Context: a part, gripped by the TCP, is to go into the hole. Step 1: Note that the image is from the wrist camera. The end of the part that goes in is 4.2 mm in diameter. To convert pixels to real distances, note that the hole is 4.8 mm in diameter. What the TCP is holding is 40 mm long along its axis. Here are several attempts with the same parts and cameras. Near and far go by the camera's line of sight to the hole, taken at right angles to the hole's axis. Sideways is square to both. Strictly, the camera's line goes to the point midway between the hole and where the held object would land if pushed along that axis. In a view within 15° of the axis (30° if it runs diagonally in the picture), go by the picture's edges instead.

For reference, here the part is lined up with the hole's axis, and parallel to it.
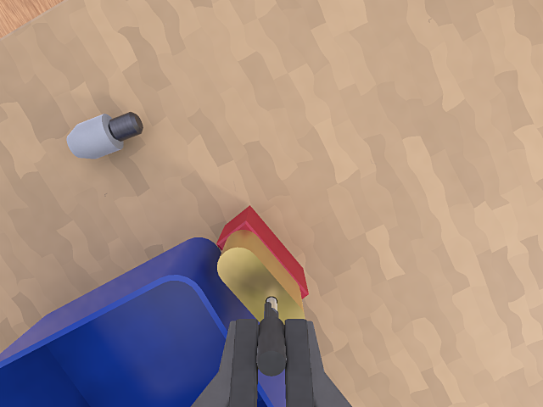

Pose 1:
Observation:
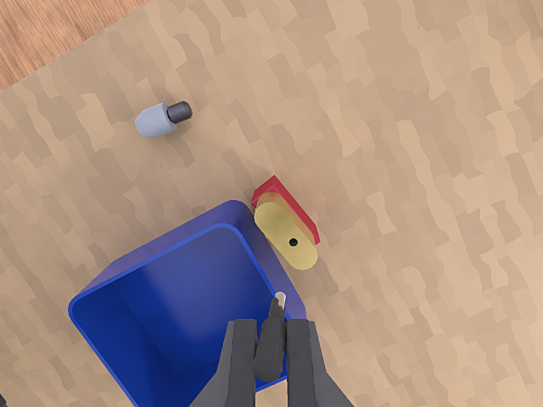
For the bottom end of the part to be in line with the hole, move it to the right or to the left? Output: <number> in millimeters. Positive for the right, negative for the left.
6.8

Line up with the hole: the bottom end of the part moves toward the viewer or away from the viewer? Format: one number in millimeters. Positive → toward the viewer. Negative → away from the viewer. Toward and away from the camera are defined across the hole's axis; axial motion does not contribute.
0.1

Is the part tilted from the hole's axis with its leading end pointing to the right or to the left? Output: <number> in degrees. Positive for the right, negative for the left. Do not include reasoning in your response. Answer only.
6

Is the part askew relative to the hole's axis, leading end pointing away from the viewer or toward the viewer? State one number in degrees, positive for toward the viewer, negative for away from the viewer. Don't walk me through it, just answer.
4
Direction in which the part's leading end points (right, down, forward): [0.12, -0.32, 0.94]

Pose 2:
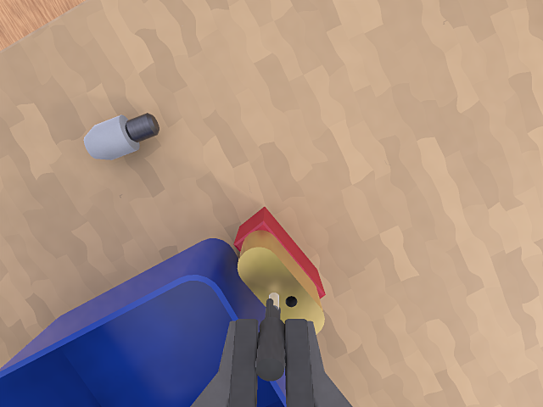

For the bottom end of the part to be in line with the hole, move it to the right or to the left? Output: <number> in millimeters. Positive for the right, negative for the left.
6.7

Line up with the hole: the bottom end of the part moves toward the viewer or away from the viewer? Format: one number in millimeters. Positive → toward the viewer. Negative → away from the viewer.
-2.6

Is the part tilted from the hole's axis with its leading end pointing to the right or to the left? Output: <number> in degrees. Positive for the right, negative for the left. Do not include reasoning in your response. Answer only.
2

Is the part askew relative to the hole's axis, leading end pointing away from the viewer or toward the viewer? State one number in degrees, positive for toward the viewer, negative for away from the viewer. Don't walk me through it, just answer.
7
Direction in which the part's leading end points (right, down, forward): [0.04, -0.30, 0.95]

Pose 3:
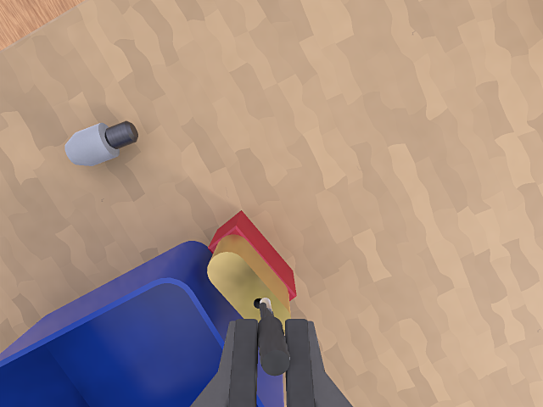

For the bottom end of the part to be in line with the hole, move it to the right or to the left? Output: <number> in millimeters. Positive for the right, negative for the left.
-2.4

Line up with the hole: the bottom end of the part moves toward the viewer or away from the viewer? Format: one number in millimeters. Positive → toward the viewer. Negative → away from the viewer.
-4.3

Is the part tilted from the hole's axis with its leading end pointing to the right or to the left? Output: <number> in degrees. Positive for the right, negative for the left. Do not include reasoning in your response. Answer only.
-5

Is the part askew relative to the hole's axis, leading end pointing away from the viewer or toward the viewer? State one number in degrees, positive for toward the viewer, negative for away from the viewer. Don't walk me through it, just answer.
-1
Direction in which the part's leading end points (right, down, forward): [-0.09, -0.19, 0.98]

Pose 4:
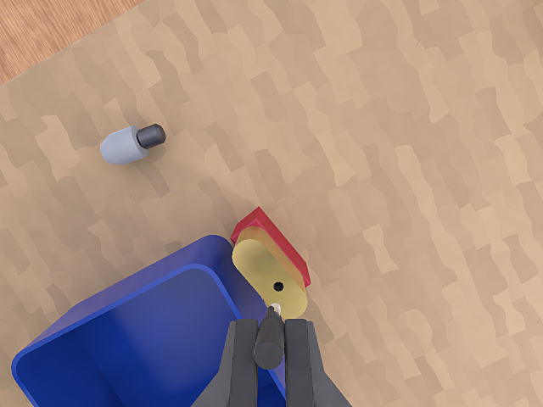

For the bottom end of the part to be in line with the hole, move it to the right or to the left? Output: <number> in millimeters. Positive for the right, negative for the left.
1.4

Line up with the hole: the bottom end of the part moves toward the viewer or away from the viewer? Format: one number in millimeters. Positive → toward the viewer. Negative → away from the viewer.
-1.1

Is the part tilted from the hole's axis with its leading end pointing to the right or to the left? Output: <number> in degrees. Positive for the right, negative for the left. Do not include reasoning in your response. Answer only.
3

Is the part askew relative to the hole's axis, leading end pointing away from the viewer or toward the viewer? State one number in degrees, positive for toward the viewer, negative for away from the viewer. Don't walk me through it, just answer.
-6
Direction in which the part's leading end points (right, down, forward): [0.06, -0.08, 0.99]

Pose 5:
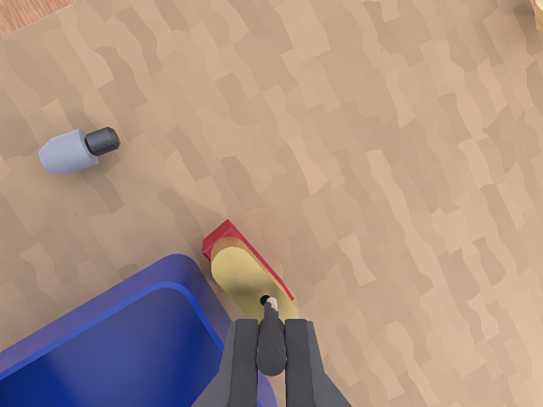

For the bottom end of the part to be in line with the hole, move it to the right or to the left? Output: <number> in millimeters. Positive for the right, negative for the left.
-1.9

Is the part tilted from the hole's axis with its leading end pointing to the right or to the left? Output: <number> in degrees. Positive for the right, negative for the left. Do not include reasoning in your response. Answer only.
11

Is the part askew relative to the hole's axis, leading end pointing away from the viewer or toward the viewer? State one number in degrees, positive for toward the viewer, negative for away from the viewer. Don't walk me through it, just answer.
3
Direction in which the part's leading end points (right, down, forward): [0.00, -0.20, 0.98]

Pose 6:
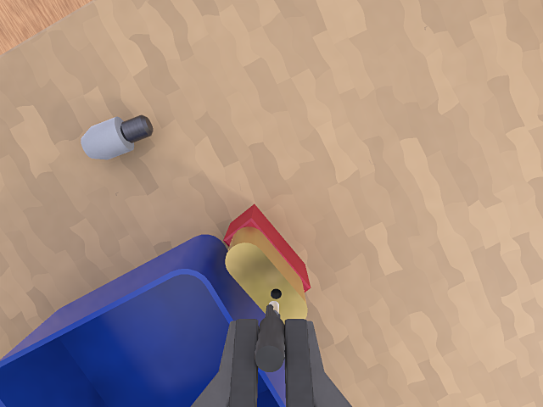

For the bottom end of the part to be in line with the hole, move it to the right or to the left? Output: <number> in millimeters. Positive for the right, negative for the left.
1.0

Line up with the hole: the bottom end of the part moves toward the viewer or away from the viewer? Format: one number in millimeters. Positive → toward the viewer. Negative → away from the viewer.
0.3

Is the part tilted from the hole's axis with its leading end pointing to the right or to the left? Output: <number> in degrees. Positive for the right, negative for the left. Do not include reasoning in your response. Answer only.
2

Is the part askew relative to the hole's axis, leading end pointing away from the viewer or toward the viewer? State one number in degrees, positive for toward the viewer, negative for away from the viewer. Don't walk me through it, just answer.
-4
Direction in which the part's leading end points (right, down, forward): [0.04, -0.13, 0.99]

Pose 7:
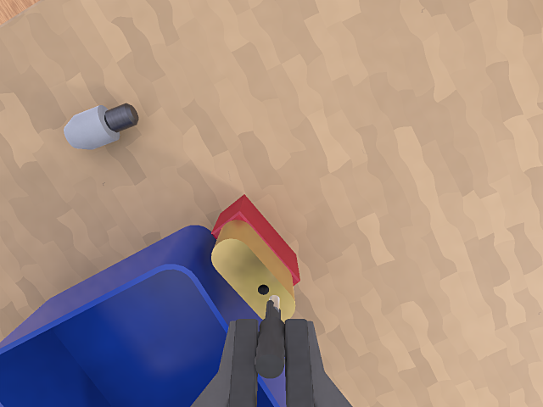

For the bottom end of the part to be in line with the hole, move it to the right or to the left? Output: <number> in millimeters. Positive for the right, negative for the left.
-4.5

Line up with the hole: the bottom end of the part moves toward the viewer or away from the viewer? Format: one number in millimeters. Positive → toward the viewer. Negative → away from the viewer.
-0.2

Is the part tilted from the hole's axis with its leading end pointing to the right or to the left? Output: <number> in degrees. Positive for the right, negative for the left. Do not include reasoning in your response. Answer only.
2

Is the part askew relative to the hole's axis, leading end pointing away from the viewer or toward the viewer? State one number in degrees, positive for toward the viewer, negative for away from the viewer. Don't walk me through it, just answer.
0
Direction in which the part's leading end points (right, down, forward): [0.04, -0.25, 0.97]
